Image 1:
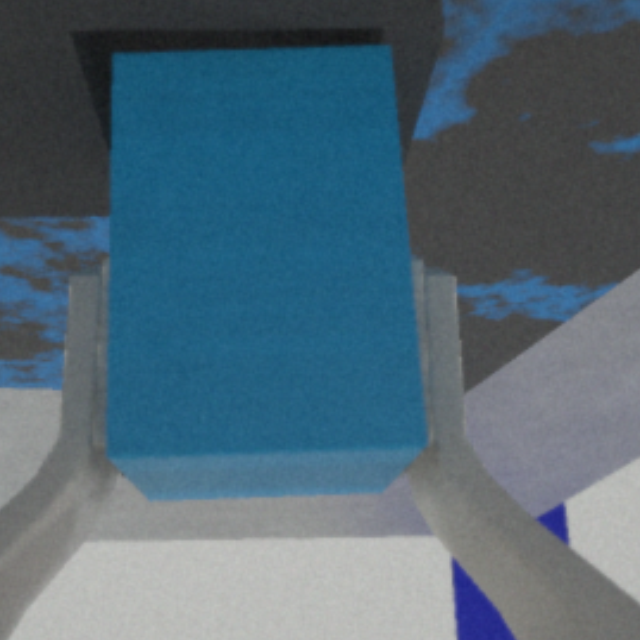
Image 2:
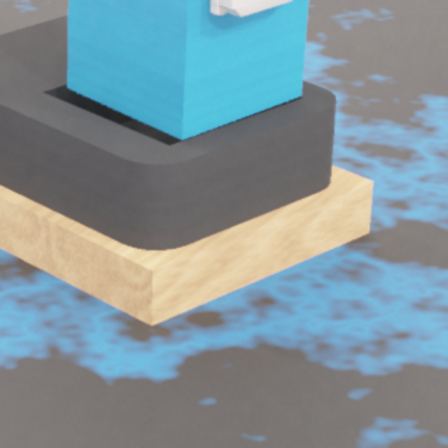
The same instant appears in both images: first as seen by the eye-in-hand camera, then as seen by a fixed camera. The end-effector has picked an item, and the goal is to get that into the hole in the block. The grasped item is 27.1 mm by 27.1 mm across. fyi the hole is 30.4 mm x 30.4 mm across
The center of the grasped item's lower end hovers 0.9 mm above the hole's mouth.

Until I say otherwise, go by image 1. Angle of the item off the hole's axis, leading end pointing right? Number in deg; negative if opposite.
-2
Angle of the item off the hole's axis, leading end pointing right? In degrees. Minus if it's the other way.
-2
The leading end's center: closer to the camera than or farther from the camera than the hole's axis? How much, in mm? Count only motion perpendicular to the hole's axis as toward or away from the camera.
0 mm
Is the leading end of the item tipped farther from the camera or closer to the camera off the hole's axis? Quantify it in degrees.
1° closer
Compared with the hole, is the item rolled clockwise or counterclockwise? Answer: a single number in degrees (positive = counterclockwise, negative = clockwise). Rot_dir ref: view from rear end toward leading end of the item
0
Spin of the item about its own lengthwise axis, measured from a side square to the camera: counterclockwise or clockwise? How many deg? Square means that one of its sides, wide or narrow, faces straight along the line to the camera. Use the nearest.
1° clockwise
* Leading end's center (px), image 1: [253, 124]
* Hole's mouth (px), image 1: [232, 119]
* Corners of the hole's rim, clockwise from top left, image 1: [69, 30], [384, 28], [352, 184], [119, 186]
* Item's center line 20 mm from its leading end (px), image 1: [259, 289]
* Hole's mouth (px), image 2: [172, 94]
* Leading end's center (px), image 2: [183, 93]
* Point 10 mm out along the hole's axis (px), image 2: [173, 37]
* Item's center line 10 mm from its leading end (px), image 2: [186, 35]
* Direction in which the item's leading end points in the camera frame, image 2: [0.00, 0.87, 0.50]
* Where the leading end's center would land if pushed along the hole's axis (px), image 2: [183, 98]
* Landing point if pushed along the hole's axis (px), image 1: [253, 117]
